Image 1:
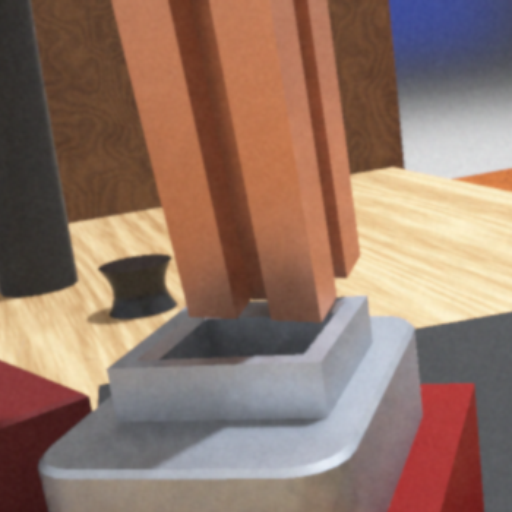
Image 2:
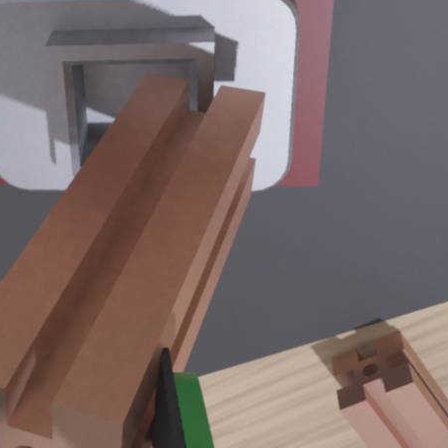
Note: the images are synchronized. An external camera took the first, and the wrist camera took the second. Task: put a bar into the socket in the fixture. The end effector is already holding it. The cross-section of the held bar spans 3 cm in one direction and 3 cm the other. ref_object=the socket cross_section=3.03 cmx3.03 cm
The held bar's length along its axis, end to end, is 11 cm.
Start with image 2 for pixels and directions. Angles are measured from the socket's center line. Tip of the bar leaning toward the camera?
Yes
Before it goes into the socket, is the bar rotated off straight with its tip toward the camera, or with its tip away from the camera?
It's rotated with its tip toward the camera.
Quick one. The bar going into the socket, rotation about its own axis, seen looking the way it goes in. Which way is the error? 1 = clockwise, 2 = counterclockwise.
1
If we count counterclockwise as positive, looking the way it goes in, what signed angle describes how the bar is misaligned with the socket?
-5°
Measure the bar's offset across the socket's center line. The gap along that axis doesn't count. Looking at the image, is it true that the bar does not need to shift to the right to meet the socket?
Yes
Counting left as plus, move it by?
18.1 mm
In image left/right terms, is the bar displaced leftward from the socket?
No
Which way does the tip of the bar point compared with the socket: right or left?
Right
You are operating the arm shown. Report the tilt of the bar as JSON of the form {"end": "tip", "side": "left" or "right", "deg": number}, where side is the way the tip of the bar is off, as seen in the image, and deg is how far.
{"end": "tip", "side": "right", "deg": 13}
